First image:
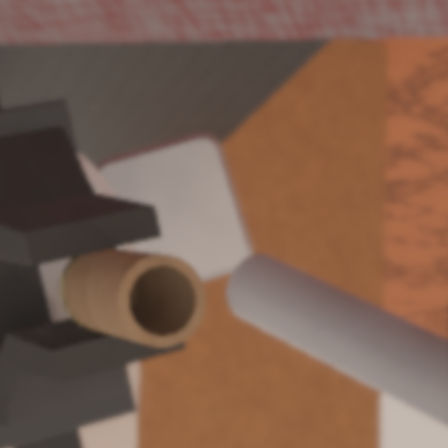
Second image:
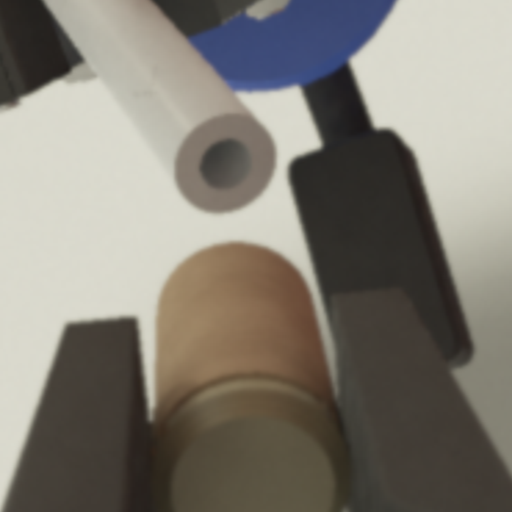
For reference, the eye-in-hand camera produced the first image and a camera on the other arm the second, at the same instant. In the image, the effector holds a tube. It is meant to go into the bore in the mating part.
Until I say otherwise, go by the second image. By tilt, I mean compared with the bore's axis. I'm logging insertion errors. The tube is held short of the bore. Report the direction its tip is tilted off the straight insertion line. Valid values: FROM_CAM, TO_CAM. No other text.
FROM_CAM
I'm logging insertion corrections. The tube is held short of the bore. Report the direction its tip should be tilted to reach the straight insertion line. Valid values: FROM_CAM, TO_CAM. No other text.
TO_CAM
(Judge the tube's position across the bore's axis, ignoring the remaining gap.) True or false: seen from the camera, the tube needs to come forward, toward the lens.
False
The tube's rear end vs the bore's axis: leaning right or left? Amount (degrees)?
15° left
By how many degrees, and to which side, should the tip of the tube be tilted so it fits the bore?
15° to the left
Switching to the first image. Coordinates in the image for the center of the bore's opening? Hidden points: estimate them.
(163, 301)
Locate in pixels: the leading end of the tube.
(255, 286)
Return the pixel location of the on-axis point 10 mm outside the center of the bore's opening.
(188, 306)
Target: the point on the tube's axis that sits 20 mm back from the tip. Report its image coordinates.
(341, 329)
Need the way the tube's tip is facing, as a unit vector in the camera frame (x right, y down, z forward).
[-0.66, -0.36, 0.66]
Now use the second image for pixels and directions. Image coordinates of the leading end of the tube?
(226, 164)
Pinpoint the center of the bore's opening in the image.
(235, 316)
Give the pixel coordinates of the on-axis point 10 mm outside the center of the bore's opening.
(231, 274)
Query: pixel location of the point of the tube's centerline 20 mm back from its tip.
(165, 88)
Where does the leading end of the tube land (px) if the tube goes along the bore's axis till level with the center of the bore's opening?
(230, 202)
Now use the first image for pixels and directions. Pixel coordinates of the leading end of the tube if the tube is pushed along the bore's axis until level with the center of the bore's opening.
(224, 282)
